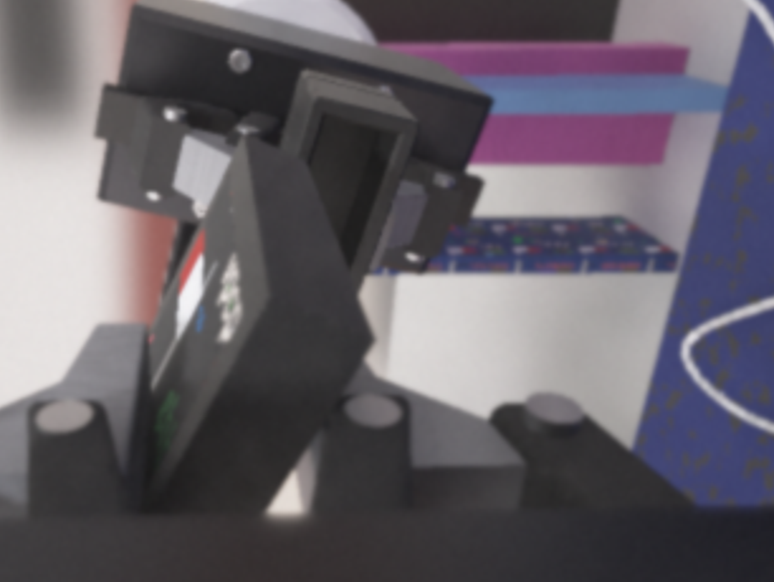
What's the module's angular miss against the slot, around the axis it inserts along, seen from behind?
11.0 degrees clockwise

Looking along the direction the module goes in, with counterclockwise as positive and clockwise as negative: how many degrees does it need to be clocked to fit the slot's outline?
11.0°

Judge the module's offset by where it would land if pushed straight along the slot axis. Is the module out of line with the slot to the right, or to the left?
left

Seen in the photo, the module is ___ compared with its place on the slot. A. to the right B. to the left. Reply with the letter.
B

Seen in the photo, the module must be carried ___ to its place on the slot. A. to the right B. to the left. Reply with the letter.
A

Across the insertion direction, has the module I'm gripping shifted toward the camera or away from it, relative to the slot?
It has shifted toward the camera.

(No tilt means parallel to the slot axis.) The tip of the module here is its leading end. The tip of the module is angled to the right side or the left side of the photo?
It is angled to the left side.

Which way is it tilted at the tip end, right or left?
left

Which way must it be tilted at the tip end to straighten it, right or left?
right

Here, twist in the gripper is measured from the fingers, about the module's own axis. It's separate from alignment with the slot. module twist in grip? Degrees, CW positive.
+25.7°

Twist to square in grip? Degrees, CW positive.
-25.7°
